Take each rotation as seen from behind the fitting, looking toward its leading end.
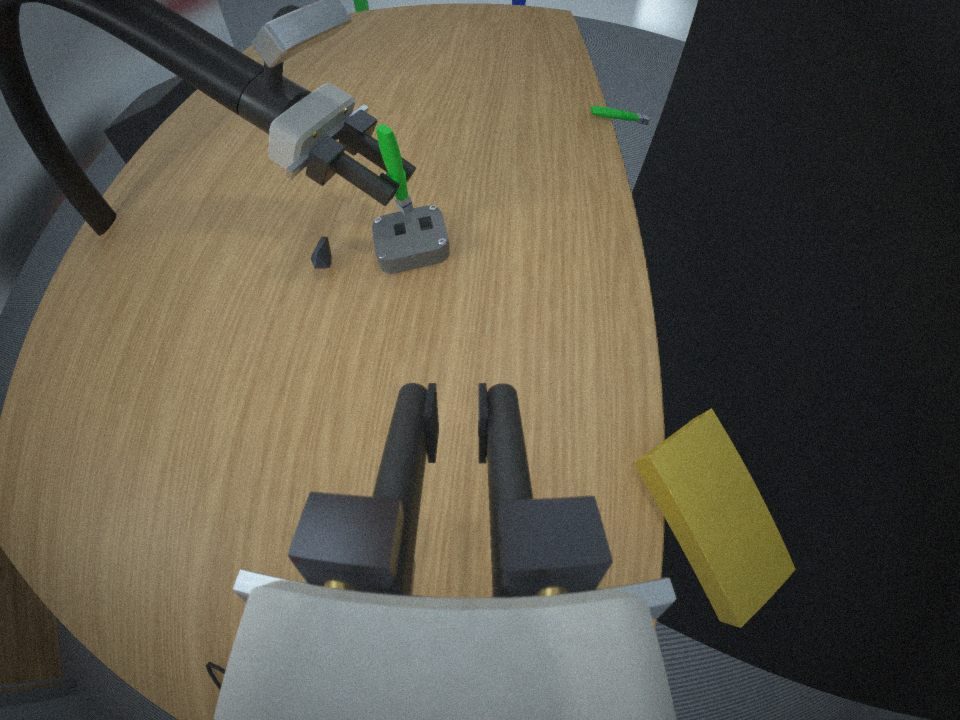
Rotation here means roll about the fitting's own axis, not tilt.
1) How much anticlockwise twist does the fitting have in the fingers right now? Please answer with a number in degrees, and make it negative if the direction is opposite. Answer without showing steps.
-29
